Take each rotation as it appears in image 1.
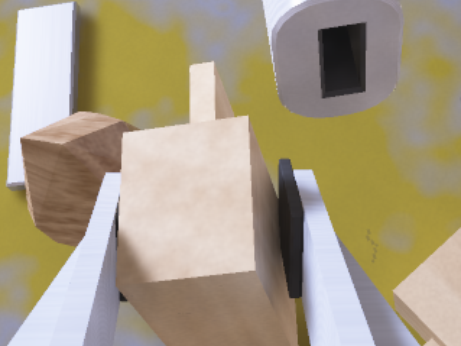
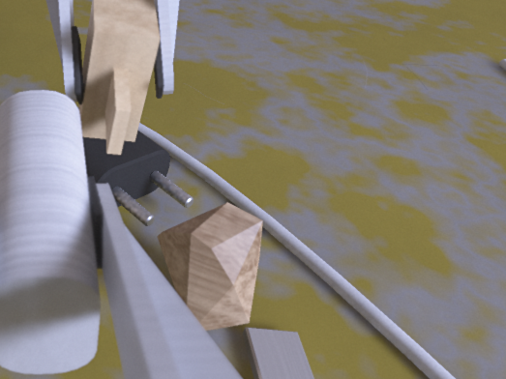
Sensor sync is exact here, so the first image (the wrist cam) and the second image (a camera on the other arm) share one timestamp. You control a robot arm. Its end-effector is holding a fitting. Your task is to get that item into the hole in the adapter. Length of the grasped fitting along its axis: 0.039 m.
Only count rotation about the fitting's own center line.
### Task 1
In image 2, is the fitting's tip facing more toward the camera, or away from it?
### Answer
toward

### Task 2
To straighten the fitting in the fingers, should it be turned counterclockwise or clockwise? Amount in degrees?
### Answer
clockwise, 13°
